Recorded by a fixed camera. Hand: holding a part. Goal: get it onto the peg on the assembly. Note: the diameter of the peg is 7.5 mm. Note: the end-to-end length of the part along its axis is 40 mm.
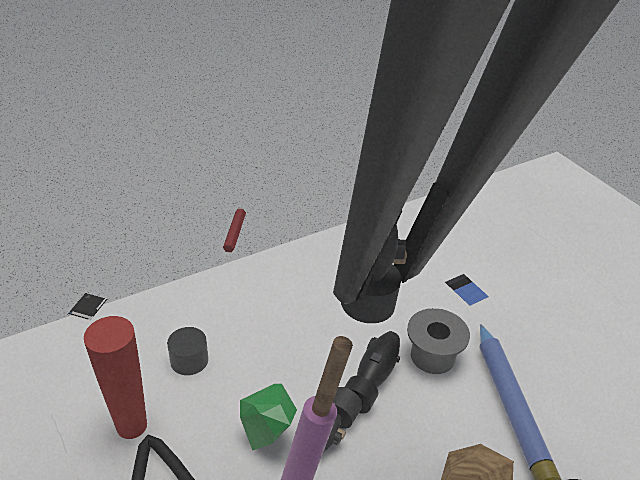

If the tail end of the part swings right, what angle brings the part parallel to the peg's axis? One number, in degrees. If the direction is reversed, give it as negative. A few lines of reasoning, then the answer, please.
Leading end at [367, 303]
10 mm back along its center line: [371, 283]
If it were straight, that would be at [375, 283]
The difference has a component of 3.2 px left
At about 2.93 px/mm, that's 3.2 / 2.93 = 1.1 mm
Its tail end leans asin(1.1 / 10) = 6° that way, so its leading end points right
Answer: 6
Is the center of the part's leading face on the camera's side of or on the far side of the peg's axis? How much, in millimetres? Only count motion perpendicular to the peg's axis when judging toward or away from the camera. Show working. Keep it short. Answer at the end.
Leading end at [367, 303], peg at [343, 343]
Gap along the axis ≈ 21.5 mm
Pushed straight on, it lands at [353, 343]
Its miss has a component of 3.8 px away from the camera
Scale that way ≈ 1.97 px/mm
Offset = 3.8 / 1.97 = 1.9 mm
Answer: Far side, 1.9 mm
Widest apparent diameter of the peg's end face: 20 px
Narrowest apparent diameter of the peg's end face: 15 px
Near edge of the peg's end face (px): [340, 350]
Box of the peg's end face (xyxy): [333, 335, 352, 351]
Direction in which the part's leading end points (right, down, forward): [-0.09, 0.76, 0.65]
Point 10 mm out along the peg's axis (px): [349, 325]
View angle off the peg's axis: 43°
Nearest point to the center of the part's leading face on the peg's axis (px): [356, 303]
